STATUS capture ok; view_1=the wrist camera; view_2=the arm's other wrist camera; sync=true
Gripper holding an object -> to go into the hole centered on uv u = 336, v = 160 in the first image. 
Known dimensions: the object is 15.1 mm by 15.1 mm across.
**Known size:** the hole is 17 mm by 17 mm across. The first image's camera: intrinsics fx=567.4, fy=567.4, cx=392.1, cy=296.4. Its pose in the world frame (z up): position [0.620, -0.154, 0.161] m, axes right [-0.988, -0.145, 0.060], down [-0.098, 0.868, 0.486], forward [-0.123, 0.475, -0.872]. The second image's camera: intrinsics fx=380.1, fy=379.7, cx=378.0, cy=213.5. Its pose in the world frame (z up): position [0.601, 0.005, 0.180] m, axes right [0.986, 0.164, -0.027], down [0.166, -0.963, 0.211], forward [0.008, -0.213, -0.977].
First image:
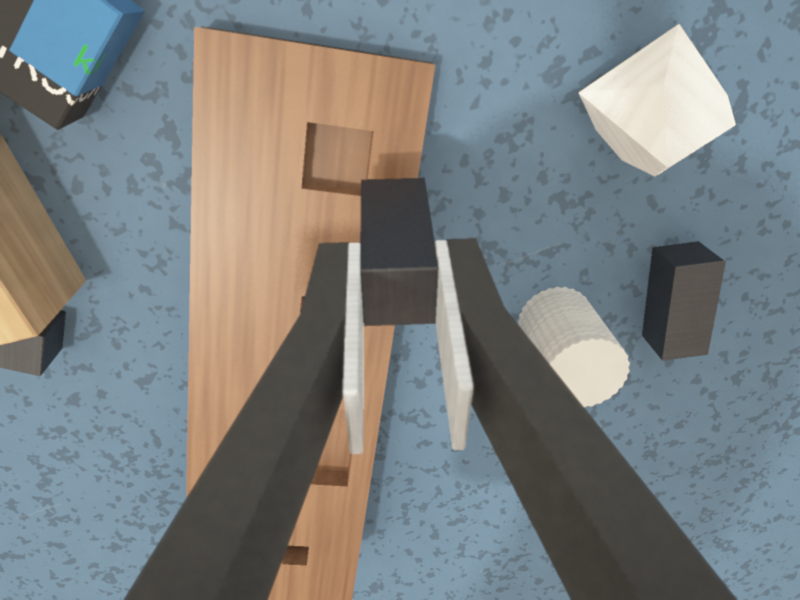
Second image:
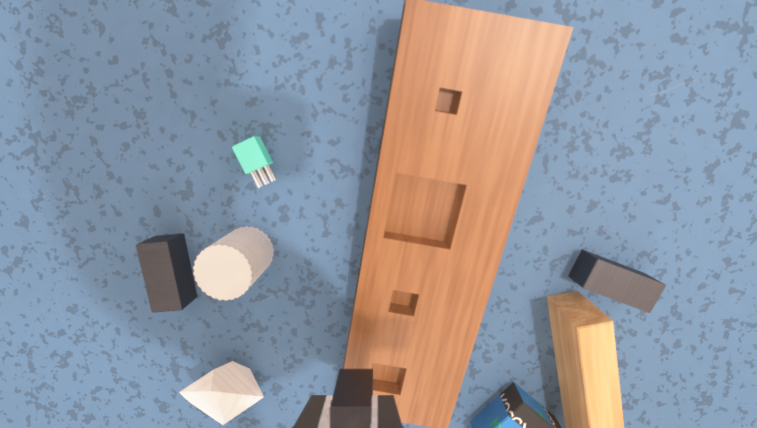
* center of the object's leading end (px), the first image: x=393, y=205
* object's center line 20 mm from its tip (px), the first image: x=396, y=254
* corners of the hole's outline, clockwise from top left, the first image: x=306, y=121, x=373, y=131, x=365, y=196, x=301, y=188
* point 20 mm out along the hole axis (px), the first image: x=336, y=172
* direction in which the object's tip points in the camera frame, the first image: [-0.04, -0.66, 0.75]
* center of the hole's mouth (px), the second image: x=386, y=379
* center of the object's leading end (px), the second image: x=356, y=385
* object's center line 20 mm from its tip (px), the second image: x=353, y=407
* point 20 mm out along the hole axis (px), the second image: x=385, y=413
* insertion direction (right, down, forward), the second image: [0.05, -0.34, 0.94]
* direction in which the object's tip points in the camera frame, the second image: [0.00, 0.00, 1.00]
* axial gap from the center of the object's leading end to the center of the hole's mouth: 14 mm
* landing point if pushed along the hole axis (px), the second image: x=359, y=362
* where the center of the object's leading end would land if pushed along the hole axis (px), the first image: x=388, y=194
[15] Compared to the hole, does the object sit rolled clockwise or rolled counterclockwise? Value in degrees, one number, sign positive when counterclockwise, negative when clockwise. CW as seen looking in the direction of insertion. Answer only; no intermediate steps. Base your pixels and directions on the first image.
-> +10
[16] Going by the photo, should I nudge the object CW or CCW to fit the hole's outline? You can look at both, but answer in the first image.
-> Nudge it 10° CW.
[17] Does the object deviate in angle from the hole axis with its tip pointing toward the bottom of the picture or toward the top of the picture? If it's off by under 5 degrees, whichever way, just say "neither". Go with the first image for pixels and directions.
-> up
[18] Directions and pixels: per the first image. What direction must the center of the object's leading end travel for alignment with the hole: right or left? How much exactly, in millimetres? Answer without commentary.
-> 14 mm left
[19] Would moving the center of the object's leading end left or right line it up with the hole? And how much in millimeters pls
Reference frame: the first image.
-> 14 mm left
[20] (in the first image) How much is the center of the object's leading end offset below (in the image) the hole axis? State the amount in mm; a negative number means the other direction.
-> +9
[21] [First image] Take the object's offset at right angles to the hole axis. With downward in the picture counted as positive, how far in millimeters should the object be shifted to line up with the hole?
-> -9 mm
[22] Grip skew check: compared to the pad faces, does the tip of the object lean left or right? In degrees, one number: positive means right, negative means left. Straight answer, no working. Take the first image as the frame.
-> 0
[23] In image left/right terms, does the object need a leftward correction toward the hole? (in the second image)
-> No
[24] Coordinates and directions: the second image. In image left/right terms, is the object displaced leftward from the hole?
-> Yes
